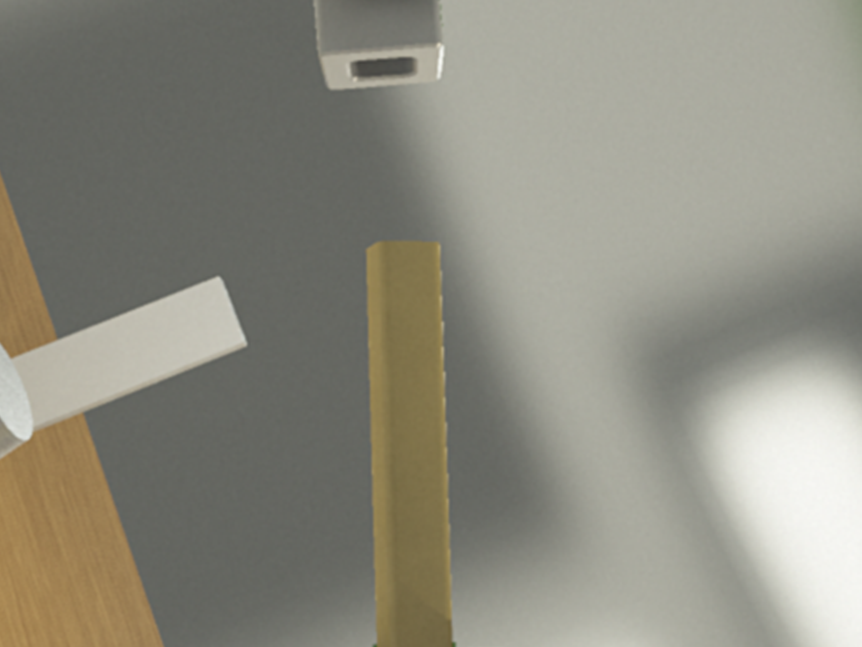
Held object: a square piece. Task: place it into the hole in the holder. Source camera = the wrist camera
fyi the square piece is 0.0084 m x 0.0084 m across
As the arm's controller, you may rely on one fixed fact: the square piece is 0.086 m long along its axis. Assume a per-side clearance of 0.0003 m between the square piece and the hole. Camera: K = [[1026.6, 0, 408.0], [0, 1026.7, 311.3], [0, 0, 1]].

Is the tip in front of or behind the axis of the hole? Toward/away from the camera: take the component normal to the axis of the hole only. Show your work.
Tip at [402, 246], hole at [382, 69]
Gap along the axis ≈ 25.1 mm
Pushed straight in, it lands at [387, 60]
Its miss has a component of 8.2 px toward the viewer
Scale that way ≈ 2.26 px/mm
Offset = 8.2 / 2.26 = 3.6 mm
=> in front
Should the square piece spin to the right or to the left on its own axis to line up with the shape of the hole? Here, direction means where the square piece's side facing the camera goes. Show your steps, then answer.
Across its tip, its midline runs from [371, 245] to [432, 246]
Matched to the hole, that would run from [370, 247] to [434, 245]
So it's rolled about 16° to the right
=> left
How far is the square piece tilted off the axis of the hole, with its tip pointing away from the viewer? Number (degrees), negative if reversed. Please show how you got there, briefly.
Tip at [402, 246]
50 mm back along its center line: [413, 633]
If it were straight, that would be at [433, 630]
The difference has a component of 2.3 px toward the viewer
At about 1.91 px/mm, that's 2.3 / 1.91 = 1.2 mm
Its tail end leans asin(1.2 / 50) = 1° that way, so its tip points away from the viewer
=> 1
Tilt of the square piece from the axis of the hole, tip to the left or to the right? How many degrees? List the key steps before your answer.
Tip at [402, 246]
50 mm back along its center line: [413, 633]
If it were straight, that would be at [433, 630]
The difference has a component of 19.9 px to the left
At about 7.78 px/mm, that's 19.9 / 7.78 = 2.6 mm
Its tail end leans asin(2.6 / 50) = 3° that way, so its tip points to the right
=> right, 3°
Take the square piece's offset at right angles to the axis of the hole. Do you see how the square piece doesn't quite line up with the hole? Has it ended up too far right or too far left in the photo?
It's ended up too far right.
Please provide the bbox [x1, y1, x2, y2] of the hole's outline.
[348, 56, 415, 81]
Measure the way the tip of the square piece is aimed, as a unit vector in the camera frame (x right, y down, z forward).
[-0.03, -1.00, 0.09]
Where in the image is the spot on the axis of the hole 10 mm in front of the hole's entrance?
[388, 141]
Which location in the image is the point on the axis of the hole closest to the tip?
[397, 250]
